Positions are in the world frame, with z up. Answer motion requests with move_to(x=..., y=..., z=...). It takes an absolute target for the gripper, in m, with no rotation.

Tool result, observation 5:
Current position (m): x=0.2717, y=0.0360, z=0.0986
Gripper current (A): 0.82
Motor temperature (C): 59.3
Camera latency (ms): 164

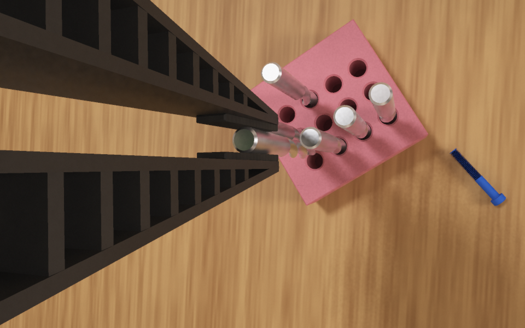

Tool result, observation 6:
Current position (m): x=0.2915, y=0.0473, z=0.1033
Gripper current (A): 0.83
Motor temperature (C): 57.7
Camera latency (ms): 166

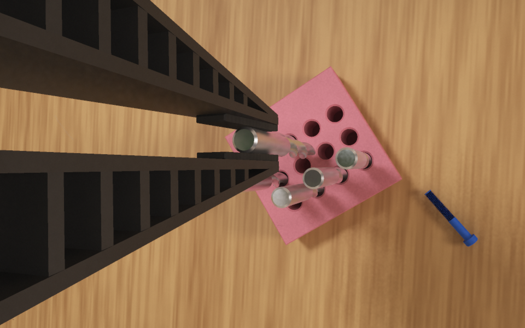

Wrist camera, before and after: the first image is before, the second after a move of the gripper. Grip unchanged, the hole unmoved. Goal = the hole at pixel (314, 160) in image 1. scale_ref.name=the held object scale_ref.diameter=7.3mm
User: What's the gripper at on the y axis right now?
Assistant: 0.0473
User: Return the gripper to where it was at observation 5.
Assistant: move_to(x=0.2717, y=0.0360, z=0.0986)
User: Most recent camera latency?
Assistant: 166 ms
